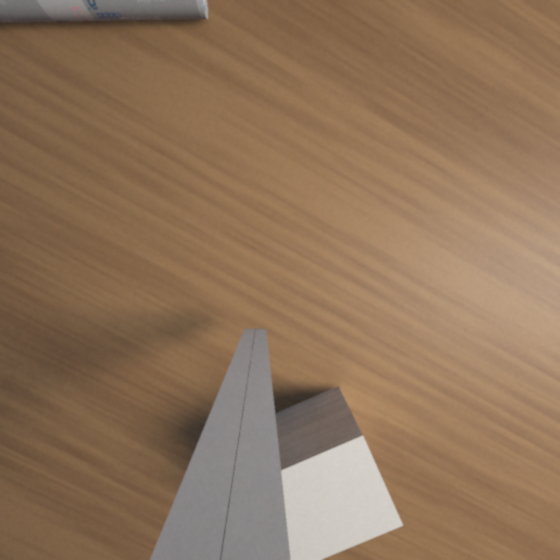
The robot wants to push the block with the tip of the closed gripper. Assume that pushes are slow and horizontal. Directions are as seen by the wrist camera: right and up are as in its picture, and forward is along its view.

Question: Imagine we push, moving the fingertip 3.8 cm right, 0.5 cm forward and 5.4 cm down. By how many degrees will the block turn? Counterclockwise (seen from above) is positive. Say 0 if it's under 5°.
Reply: -28

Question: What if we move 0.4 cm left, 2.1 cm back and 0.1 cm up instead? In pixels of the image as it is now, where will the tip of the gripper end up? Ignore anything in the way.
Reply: (239, 343)

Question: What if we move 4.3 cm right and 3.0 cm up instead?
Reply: (345, 269)

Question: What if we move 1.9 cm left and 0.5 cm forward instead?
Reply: (219, 330)
